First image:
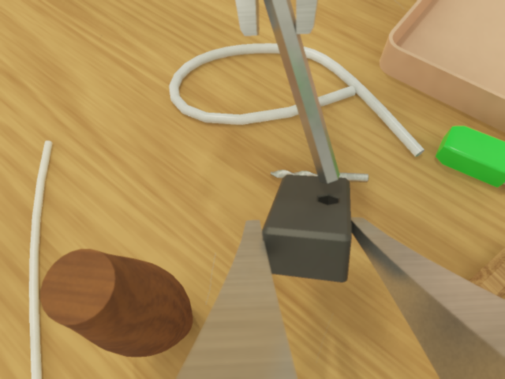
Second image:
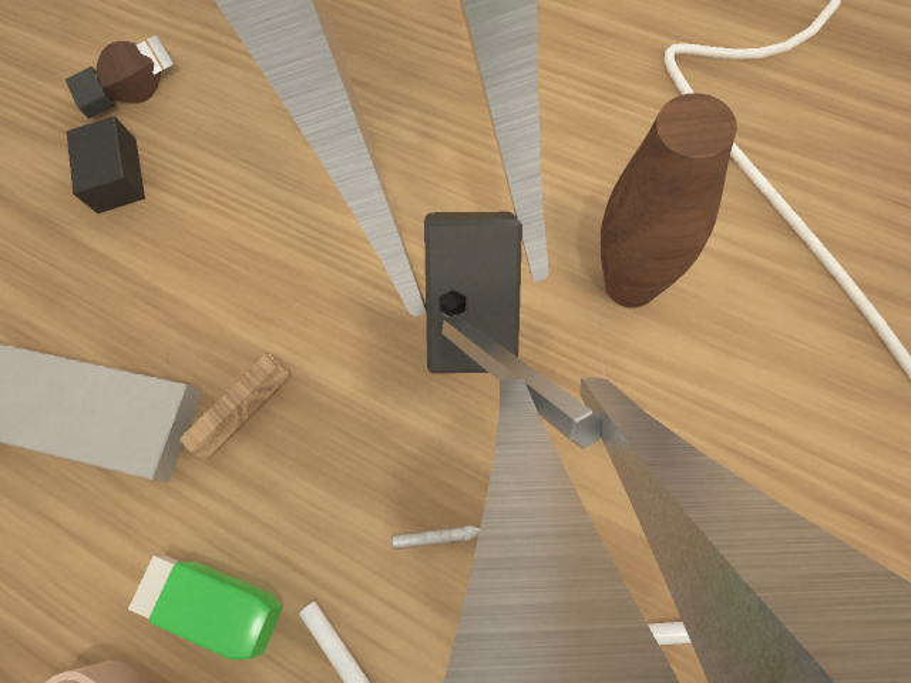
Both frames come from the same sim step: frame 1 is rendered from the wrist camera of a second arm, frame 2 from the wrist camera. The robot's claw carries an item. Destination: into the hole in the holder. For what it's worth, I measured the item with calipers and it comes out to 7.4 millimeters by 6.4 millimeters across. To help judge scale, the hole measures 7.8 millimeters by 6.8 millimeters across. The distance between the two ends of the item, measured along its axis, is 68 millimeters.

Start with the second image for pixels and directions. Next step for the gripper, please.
Swing the item's rear end 18° left, pivoting on its leading end. Turn it 11° counterclockwise, as seen from its rear end. Shift the item 0.8 mm right and 4.5 mm closer to the camera. Then push it straight in.
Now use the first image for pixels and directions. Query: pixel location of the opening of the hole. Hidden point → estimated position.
(328, 199)
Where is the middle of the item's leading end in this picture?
(330, 179)
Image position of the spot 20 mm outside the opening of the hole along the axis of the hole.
(331, 142)
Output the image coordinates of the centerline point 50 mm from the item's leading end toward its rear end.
(285, 29)
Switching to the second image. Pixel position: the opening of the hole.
(453, 304)
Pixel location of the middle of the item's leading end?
(453, 326)
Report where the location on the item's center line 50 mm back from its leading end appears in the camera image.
(540, 394)
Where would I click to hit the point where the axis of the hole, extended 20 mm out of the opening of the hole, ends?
(456, 327)
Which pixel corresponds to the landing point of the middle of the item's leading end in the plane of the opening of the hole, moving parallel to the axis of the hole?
(452, 320)
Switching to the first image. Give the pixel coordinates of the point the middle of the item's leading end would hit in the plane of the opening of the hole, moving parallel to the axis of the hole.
(329, 193)
